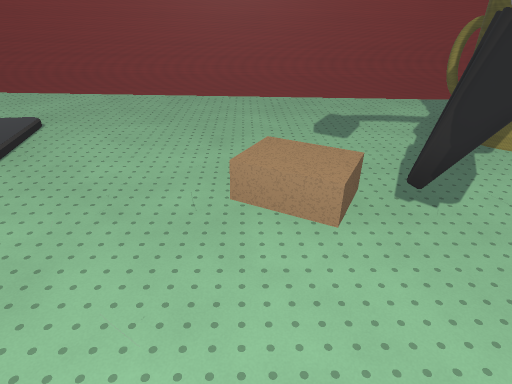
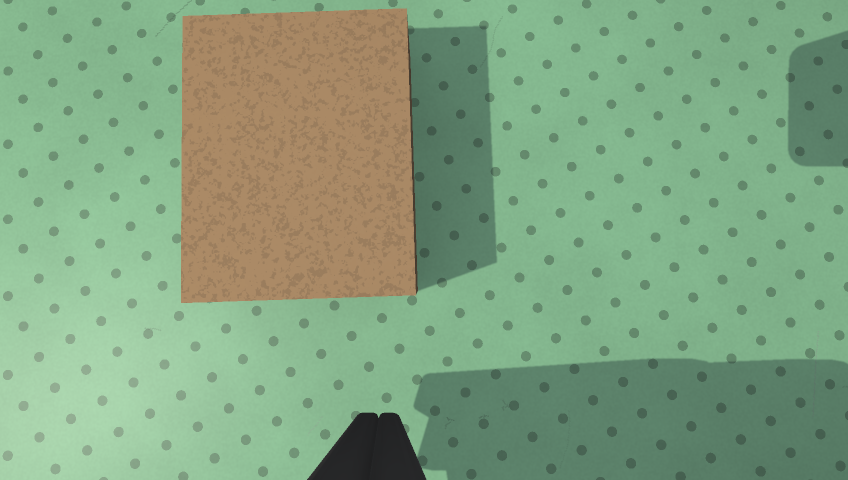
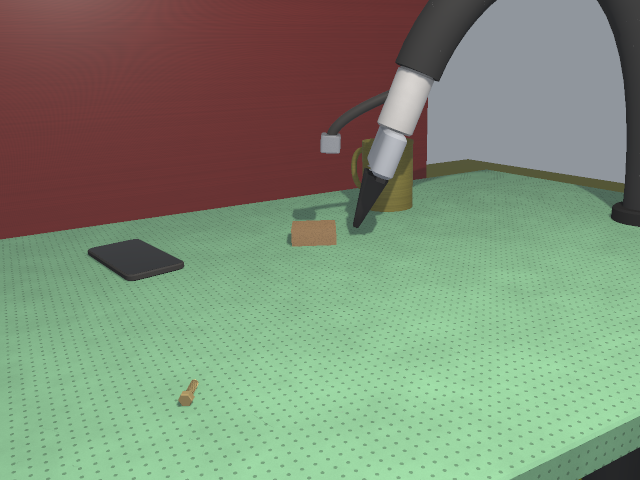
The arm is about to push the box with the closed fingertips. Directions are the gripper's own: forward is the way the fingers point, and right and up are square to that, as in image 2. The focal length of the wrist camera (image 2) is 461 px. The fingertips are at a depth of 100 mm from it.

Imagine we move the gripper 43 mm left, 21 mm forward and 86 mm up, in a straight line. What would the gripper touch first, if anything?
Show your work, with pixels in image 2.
Path of the gripper's tip: [379, 425] to [166, 1]
Height above the table: 14 mm to 27 mm
After 28 mm, a finger hits the box at [303, 295].
Answer: The box

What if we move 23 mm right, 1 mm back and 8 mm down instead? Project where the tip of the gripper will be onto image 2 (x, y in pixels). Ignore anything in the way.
[483, 458]

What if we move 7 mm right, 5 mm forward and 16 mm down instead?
[413, 465]

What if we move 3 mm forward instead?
[380, 417]
